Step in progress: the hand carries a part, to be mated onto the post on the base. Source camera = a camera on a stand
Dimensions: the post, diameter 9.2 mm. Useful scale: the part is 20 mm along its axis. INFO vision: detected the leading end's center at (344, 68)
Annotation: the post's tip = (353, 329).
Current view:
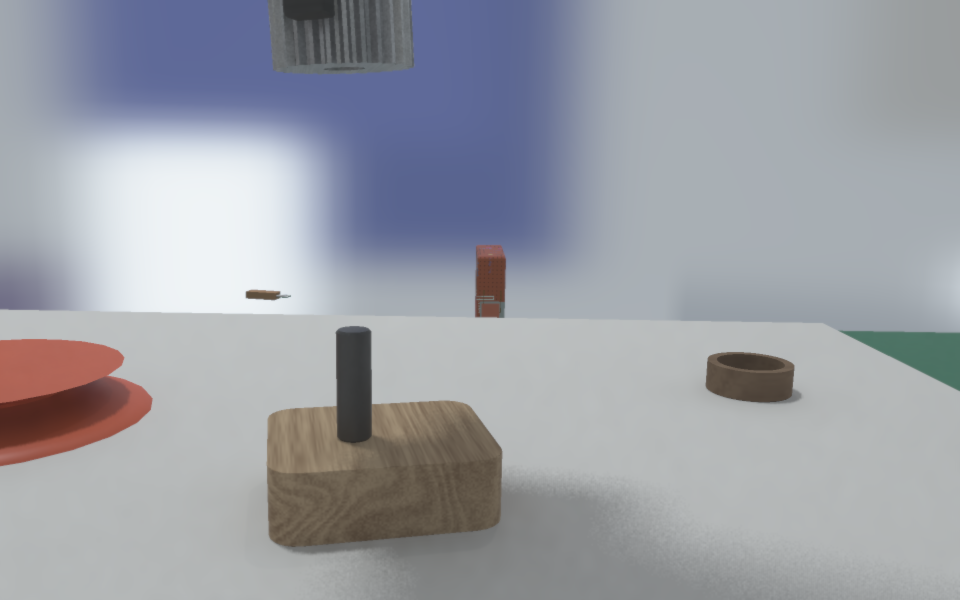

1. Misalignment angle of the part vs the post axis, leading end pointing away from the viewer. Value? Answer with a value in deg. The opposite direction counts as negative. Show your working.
If it were straight, the part would be seen about 95° from end-on
It's seen about 94° from end-on
Its top leans 95 - 94 = 1° toward the viewer, so its leading end points away from the viewer
Answer: +1

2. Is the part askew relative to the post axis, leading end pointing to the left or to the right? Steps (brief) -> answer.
Leading end at (344, 68)
10 mm back along its center line: (341, 26)
If it were straight, that would be at (344, 26)
The difference has a component of 2.3 px to the left
At about 4.18 px/mm, that's 2.3 / 4.18 = 0.6 mm
Its top leans asin(0.6 / 10) = 3° that way, so its leading end points to the right
Answer: right
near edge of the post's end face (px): (353, 332)
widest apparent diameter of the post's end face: 31 px
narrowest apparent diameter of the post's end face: 7 px
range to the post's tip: 22.0 cm
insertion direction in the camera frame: [-0.02, 0.98, 0.18]
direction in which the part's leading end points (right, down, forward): [0.03, 0.98, 0.19]

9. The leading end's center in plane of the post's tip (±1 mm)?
no
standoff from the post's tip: 65.3 mm
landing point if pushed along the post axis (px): (346, 329)
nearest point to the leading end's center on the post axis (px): (351, 69)
